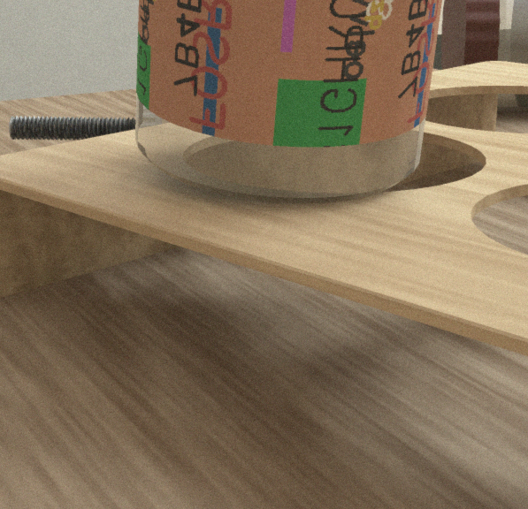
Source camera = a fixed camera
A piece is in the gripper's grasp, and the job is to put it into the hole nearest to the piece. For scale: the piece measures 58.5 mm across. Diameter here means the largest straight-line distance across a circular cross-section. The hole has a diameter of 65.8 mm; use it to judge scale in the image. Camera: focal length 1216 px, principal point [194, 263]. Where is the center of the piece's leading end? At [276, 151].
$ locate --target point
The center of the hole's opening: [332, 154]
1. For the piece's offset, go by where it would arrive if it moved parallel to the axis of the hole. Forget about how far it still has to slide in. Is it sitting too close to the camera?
Yes
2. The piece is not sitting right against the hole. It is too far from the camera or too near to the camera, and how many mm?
Too near to the camera, by 16 mm.
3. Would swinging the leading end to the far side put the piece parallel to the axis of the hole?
no
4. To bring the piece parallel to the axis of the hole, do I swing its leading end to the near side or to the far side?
near side
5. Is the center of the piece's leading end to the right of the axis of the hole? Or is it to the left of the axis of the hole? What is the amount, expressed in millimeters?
12 mm left
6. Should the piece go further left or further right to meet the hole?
right
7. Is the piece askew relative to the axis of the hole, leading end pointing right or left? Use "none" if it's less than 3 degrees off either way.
left
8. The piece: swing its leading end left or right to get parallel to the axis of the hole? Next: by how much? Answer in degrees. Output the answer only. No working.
4 degrees right
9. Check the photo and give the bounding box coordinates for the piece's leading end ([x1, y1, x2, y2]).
[145, 108, 408, 203]
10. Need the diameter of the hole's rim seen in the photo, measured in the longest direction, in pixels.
302
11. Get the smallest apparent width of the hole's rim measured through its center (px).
69
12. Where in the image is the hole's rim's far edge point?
[330, 124]
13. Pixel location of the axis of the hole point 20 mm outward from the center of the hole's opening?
[335, 63]
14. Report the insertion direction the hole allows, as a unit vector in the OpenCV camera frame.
[0.01, 0.95, 0.31]
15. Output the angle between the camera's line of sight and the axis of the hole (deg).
77
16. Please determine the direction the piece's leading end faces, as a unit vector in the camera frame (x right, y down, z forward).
[-0.05, 0.90, 0.44]
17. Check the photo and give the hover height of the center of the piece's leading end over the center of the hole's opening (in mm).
4
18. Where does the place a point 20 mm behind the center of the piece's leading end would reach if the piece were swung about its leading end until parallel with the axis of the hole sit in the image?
[277, 54]
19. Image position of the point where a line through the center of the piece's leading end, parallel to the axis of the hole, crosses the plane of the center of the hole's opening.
[276, 170]
